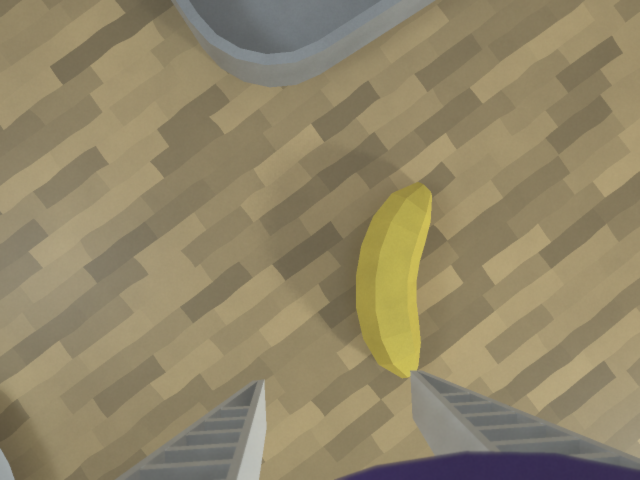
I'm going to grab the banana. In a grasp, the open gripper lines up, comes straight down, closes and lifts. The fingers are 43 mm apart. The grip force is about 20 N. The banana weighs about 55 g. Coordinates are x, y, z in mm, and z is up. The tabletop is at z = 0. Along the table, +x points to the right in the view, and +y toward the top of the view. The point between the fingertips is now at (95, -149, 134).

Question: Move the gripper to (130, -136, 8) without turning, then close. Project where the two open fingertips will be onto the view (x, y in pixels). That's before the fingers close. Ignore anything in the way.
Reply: (345, 302) and (422, 297)

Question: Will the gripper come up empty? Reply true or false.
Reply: false

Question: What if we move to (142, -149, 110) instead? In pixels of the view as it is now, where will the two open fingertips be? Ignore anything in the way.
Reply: (409, 379) and (531, 371)

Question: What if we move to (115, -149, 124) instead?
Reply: (334, 392) and (469, 383)

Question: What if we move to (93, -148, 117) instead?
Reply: (262, 382) and (393, 374)

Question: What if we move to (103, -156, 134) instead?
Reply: (293, 426) and (438, 417)

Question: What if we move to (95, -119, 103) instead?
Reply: (270, 290) and (391, 283)

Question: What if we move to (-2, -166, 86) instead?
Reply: (17, 408) and (132, 401)

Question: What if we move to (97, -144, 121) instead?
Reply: (274, 373) and (408, 365)
